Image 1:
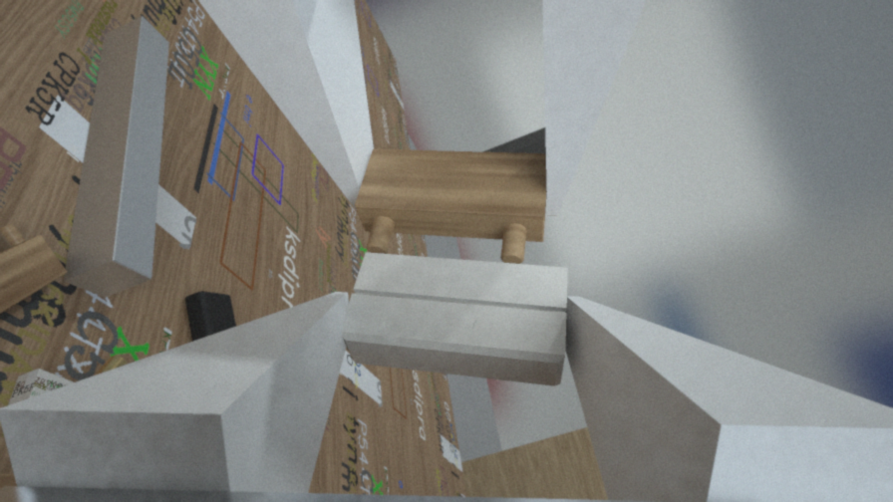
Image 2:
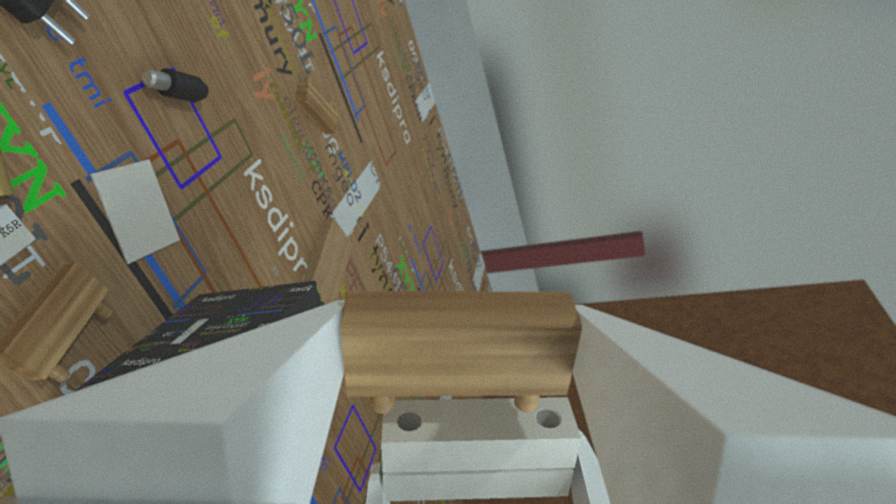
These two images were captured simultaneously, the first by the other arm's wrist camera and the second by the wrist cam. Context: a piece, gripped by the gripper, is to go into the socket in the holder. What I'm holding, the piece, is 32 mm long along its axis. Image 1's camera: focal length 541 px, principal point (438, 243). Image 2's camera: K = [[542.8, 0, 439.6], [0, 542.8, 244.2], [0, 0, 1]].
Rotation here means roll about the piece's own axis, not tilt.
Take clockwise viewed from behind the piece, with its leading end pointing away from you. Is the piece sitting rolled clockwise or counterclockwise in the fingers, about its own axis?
counterclockwise
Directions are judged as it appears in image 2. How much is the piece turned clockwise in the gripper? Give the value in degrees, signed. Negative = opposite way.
-3
